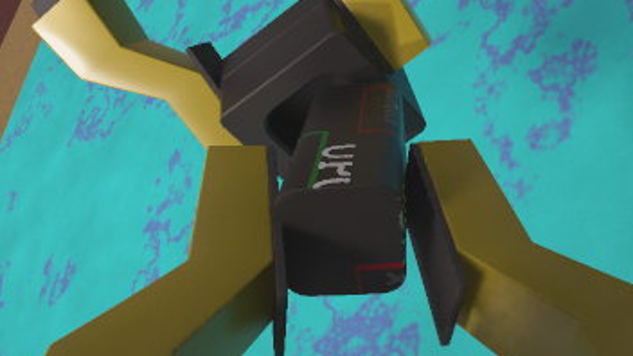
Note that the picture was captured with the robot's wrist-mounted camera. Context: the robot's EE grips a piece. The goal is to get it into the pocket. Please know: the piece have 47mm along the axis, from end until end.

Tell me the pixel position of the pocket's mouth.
(325, 125)

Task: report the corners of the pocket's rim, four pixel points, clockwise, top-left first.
(259, 122), (333, 68), (389, 126), (317, 176)

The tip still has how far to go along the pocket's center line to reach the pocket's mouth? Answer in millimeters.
7 mm

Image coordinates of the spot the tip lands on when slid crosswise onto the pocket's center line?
(329, 145)

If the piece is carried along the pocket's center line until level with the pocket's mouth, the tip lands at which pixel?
(354, 105)

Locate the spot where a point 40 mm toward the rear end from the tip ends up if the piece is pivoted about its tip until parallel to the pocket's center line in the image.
(398, 272)

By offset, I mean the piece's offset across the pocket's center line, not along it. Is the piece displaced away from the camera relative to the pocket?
No

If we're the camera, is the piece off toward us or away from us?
toward us

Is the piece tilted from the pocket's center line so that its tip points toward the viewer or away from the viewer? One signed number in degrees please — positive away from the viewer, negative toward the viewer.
17

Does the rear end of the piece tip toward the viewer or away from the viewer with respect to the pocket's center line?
toward

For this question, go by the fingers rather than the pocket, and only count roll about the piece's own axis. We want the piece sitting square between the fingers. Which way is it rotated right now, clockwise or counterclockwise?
Right now it's rotated counterclockwise, by 8°.

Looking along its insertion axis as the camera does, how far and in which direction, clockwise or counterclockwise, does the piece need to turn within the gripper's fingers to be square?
It needs to turn 8° clockwise in the fingers.

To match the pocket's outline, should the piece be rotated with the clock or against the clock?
against

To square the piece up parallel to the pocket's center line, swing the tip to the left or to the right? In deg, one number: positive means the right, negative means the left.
-9

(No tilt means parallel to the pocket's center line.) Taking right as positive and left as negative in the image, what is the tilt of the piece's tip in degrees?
9°

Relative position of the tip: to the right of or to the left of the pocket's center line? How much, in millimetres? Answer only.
right, 7 mm

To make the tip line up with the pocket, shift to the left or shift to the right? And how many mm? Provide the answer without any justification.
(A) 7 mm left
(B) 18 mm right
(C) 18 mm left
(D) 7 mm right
A
